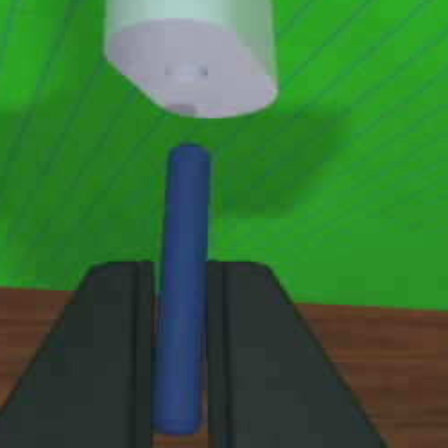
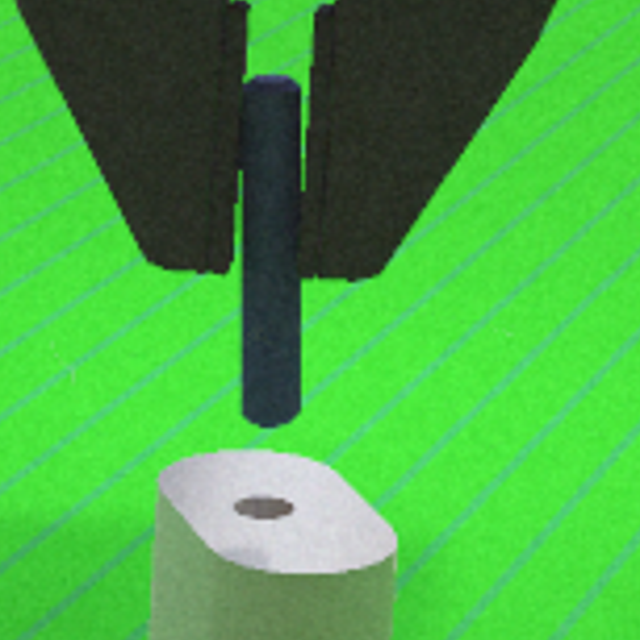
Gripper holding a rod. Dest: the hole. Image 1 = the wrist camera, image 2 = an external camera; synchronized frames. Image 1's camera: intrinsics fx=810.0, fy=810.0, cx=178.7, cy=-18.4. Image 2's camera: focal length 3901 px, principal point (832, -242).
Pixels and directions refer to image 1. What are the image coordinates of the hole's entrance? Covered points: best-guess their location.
(186, 73)
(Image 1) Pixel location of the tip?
(189, 148)
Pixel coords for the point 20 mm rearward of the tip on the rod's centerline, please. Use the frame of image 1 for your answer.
(181, 304)
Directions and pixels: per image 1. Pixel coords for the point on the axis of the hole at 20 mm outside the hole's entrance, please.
(188, 220)
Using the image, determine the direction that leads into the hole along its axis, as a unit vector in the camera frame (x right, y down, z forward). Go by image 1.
[-0.01, -0.85, 0.52]
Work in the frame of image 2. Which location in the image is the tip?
(270, 422)
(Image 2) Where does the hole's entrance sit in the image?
(263, 507)
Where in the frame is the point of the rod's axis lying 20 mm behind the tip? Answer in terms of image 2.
(271, 218)
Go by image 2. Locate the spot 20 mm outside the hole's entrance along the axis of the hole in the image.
(275, 311)
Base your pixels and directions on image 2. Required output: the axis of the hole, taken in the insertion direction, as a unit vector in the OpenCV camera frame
[-0.08, 0.98, 0.17]
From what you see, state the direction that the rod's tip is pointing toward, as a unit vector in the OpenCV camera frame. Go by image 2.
[-0.02, 1.00, 0.09]
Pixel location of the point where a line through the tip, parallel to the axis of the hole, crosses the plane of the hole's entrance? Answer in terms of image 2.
(264, 518)
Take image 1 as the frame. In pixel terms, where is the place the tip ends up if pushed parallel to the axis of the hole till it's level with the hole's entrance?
(188, 81)
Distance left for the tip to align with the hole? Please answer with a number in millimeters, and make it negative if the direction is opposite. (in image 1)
0.3
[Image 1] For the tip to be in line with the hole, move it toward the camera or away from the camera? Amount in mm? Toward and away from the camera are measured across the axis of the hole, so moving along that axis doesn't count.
2.8 mm toward
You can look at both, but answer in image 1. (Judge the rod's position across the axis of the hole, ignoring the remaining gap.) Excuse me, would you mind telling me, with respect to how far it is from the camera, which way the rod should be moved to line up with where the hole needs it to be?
Nearer the camera
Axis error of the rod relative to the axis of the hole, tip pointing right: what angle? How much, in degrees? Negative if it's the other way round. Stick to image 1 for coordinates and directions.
3
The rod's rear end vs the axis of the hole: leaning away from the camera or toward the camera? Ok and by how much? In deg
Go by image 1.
5° toward
